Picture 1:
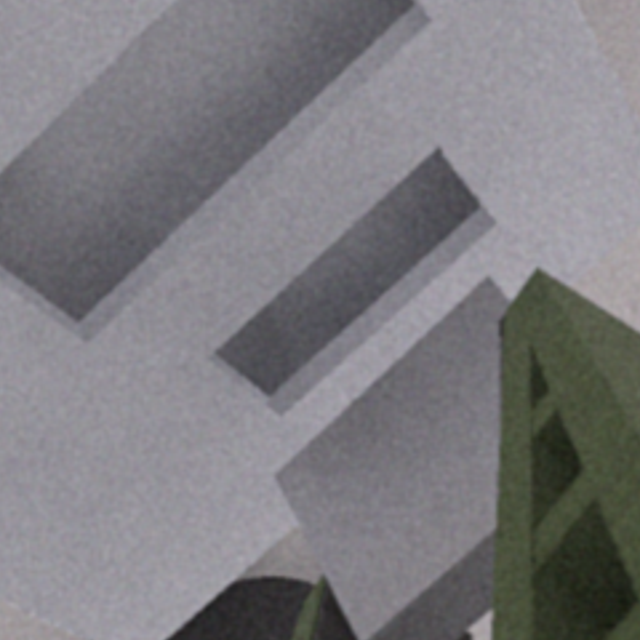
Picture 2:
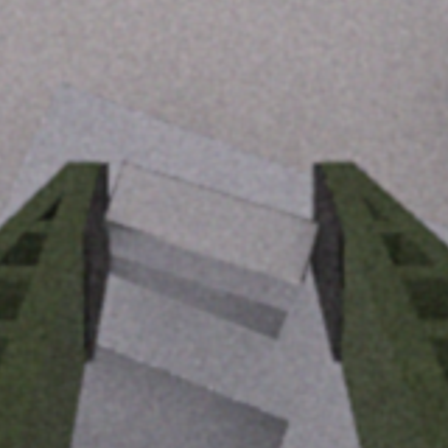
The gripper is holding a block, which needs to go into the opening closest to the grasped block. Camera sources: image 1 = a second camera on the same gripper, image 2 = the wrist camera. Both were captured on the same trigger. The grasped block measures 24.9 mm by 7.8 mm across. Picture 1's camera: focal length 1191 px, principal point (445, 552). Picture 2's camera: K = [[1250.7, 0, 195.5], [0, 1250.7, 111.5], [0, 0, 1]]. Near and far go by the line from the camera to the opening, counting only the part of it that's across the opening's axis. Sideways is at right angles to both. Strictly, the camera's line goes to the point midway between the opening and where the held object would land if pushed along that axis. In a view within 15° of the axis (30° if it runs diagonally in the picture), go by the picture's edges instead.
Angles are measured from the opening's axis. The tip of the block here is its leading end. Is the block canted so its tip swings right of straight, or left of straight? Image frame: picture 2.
Left

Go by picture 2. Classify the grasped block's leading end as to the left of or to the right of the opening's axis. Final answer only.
right

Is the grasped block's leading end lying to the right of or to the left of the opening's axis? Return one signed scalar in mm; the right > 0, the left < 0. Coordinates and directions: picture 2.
+1.9

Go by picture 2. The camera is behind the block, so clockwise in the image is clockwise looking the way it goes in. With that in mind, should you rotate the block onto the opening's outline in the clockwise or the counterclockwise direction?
Rotate it in the clockwise direction.

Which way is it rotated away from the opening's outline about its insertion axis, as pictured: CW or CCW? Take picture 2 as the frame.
CCW

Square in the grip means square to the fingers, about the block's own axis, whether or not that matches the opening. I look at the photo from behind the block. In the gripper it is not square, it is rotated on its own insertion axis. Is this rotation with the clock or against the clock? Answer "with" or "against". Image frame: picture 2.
with

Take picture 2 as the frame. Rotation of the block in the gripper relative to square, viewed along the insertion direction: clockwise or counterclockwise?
Clockwise

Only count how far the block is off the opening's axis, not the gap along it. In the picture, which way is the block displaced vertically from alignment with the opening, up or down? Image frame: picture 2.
Down

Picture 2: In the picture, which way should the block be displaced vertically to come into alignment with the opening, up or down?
Up
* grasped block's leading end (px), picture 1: (402, 395)
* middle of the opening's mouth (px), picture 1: (355, 289)
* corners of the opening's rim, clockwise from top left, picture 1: (207, 358), (439, 145), (497, 223), (280, 417)
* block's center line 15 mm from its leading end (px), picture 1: (478, 513)
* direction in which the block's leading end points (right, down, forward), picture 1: [-0.42, -0.69, 0.58]
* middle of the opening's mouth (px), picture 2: (199, 268)
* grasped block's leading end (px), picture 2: (209, 255)
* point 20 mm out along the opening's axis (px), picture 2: (194, 241)
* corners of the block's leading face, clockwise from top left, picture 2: (131, 200), (307, 256), (290, 312), (112, 255)
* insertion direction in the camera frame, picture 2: [0.04, 0.29, 0.96]
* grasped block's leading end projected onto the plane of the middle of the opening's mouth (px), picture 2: (212, 274)
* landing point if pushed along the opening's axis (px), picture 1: (337, 303)

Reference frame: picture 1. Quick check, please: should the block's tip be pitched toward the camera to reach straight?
No

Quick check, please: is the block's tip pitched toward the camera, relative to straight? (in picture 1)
Yes
